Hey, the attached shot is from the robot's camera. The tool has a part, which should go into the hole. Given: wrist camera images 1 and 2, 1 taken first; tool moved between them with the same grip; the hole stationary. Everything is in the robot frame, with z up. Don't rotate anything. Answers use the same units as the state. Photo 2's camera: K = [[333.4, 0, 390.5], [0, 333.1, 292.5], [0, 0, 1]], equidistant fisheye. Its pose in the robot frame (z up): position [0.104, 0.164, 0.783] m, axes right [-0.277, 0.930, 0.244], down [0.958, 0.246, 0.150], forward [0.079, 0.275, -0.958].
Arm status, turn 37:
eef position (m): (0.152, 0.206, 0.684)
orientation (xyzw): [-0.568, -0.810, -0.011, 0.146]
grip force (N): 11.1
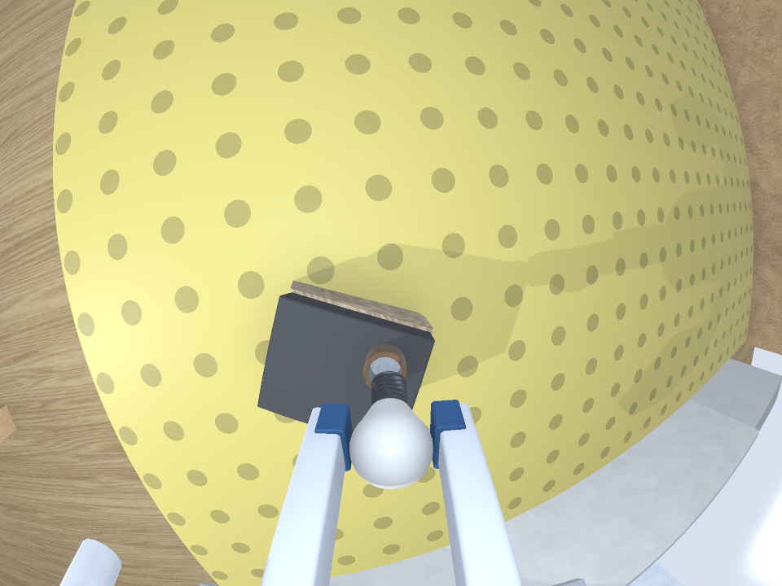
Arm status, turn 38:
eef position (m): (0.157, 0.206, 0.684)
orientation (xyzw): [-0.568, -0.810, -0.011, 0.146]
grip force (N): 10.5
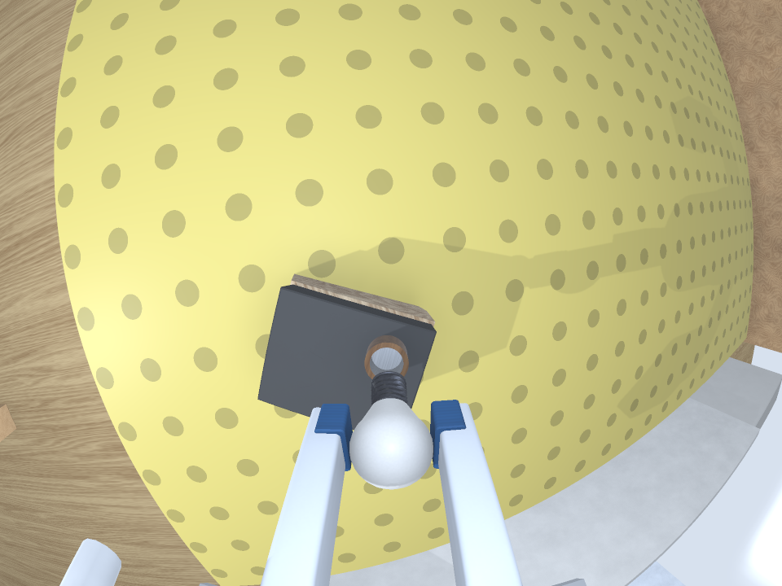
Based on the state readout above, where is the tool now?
(0.157, 0.206, 0.684)

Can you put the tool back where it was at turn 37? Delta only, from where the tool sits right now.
(-0.005, 0.000, 0.000)

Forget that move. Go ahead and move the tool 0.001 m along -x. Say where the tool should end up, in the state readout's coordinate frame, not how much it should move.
(0.156, 0.206, 0.684)
